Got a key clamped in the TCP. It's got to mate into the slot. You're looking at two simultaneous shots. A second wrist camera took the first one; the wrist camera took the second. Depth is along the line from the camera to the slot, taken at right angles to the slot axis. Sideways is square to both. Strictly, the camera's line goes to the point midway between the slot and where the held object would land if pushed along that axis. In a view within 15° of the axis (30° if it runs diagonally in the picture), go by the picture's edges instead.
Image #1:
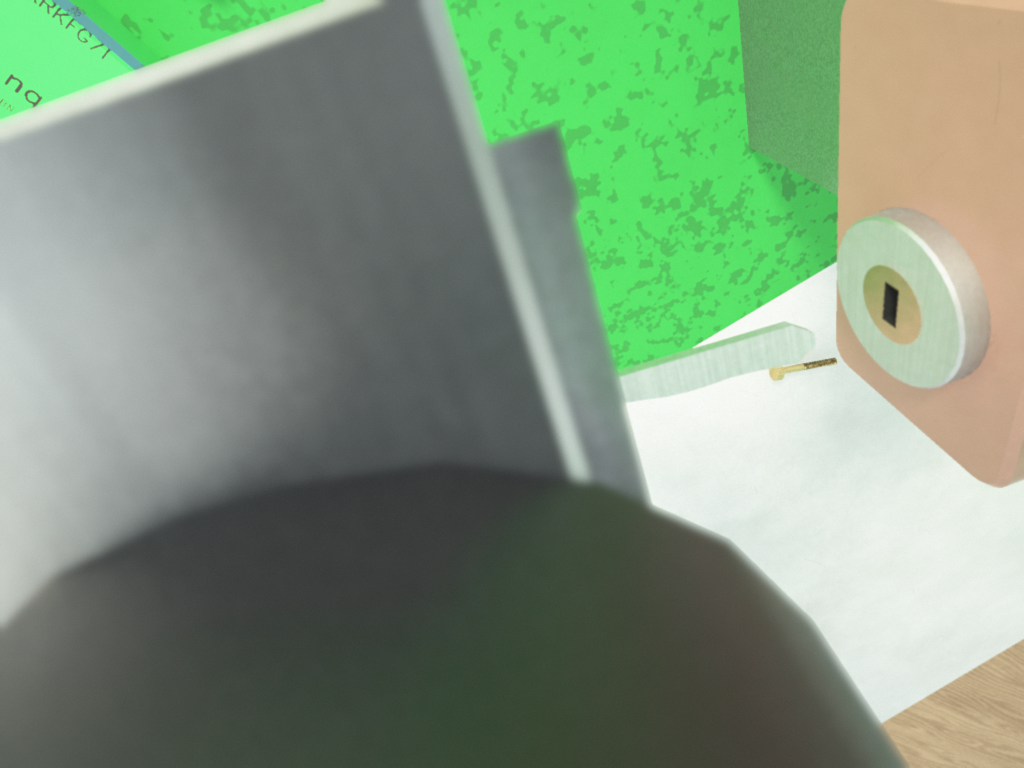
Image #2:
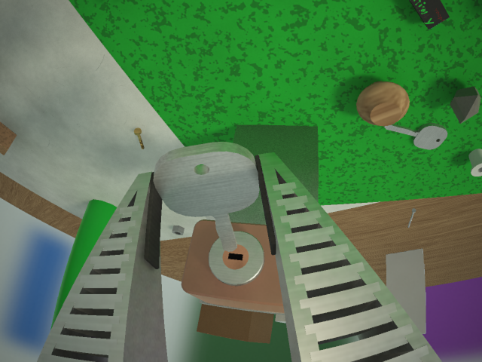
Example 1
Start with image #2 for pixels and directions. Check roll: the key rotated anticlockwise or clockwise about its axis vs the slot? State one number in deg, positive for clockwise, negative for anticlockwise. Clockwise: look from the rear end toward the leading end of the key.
-15.7
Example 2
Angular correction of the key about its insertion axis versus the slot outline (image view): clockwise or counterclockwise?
clockwise
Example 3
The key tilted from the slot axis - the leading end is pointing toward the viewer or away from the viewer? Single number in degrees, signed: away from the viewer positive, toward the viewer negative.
-2.8
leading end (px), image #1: x=811, y=336
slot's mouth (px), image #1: x=890, y=305
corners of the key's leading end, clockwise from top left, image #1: x=806, y=328, x=814, y=333, x=816, y=345, x=808, y=339
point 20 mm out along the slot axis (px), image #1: x=758, y=356
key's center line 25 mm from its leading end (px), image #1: x=642, y=386
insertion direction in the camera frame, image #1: [0.93, -0.36, -0.03]
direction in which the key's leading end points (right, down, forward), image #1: [0.95, -0.29, -0.08]
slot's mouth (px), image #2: x=235, y=256
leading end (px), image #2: x=230, y=249
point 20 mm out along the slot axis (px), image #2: x=226, y=242
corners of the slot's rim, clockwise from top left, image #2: x=228, y=253, x=243, y=254, x=242, y=260, x=227, y=258
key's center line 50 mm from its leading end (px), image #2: x=204, y=174
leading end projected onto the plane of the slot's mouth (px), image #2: x=235, y=257
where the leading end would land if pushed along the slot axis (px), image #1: x=891, y=305
